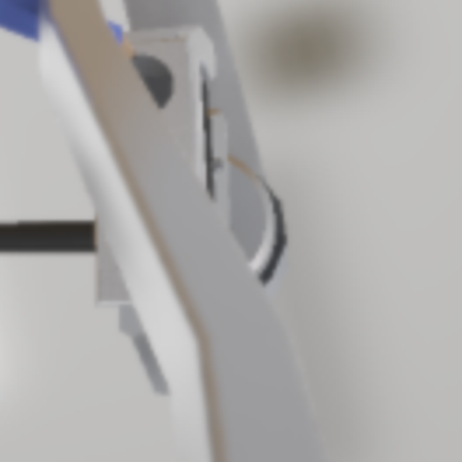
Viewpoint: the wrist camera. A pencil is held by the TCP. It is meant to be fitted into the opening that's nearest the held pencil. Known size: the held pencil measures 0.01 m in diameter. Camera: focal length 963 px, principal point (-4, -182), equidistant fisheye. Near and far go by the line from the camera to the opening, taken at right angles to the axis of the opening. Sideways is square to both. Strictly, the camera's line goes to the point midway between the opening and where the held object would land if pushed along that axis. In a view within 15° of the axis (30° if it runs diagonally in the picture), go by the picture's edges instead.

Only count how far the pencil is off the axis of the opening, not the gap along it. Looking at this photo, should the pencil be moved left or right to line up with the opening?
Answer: It should be moved left.
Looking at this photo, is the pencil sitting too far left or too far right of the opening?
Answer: It's sitting too far right.
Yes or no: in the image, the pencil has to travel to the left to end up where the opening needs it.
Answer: Yes
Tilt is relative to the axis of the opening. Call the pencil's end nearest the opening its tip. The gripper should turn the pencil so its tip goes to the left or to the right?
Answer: So the tip goes to the left.
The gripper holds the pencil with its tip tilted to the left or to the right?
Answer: The tip is tilted to the right.
